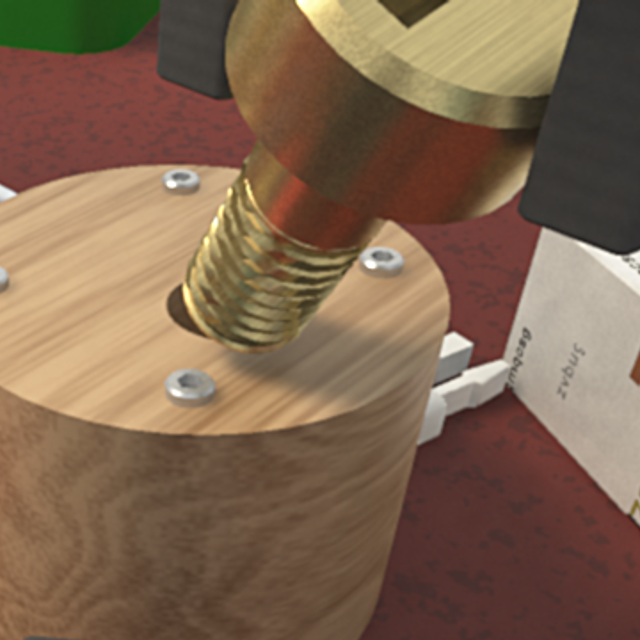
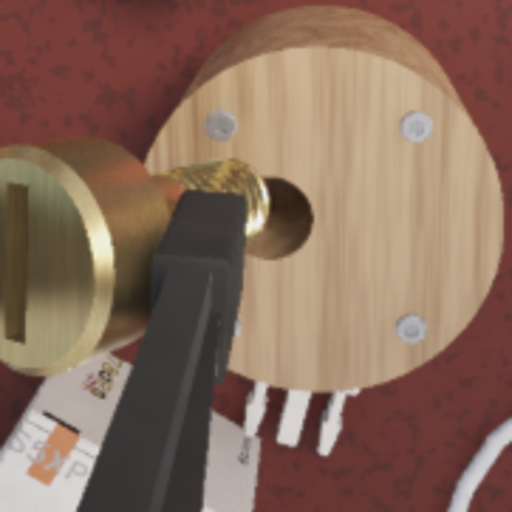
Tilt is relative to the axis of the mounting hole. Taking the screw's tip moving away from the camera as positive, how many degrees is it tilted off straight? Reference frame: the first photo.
24°
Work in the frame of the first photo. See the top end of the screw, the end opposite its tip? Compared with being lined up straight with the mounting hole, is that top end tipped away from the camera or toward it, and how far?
Toward the camera, 24 degrees.
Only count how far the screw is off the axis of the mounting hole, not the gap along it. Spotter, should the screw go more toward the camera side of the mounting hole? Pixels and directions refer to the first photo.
No
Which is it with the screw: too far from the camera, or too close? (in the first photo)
Too close to the camera, 8.2 mm.
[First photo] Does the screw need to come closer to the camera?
No.
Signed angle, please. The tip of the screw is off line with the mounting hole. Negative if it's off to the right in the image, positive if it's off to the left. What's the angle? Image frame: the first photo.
16°
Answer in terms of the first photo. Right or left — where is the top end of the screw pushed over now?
It is pushed over to the right.
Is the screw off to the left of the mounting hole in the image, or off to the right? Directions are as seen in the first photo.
It's off to the right.
